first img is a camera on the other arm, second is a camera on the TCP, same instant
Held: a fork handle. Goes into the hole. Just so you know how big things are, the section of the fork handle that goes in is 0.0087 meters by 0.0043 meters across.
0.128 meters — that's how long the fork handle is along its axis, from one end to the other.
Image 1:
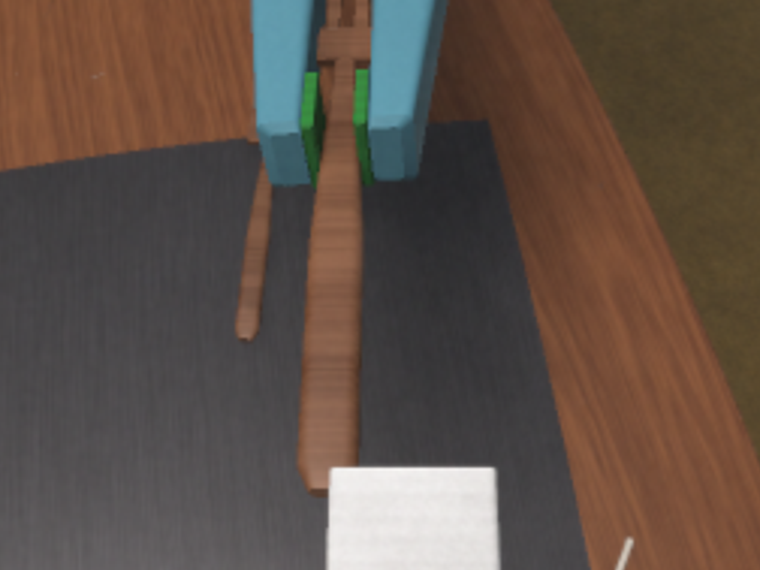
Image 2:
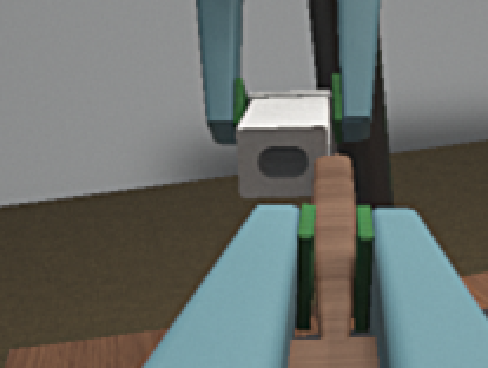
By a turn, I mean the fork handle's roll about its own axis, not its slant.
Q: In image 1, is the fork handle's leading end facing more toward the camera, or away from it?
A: toward
